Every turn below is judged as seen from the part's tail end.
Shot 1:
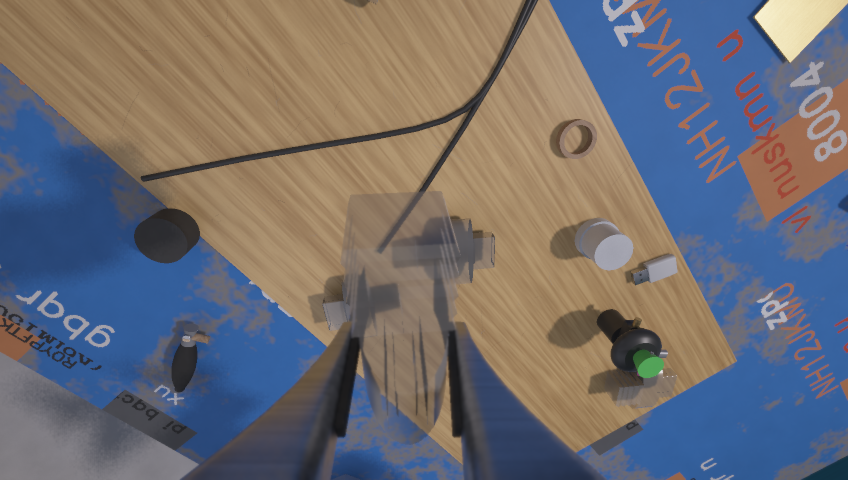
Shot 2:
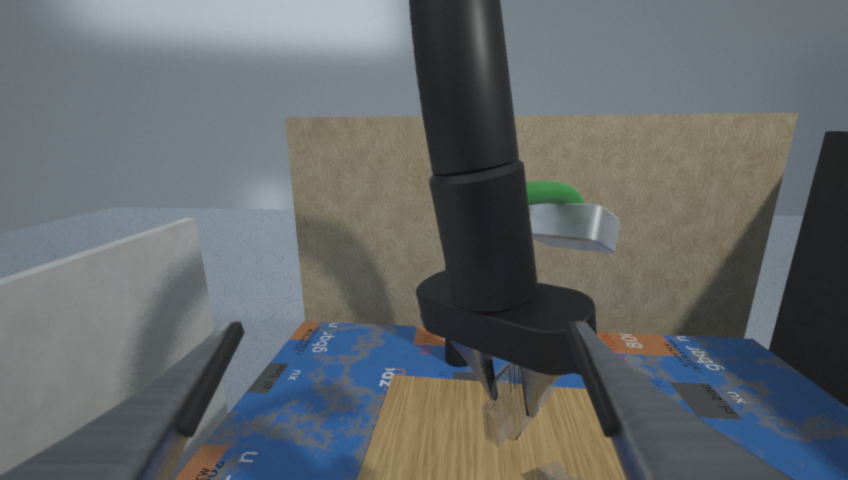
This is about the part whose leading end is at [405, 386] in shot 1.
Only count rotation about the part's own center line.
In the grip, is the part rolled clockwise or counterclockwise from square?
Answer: counterclockwise
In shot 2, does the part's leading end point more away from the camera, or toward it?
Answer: toward
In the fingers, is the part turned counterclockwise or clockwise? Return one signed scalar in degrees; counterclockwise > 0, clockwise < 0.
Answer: 5
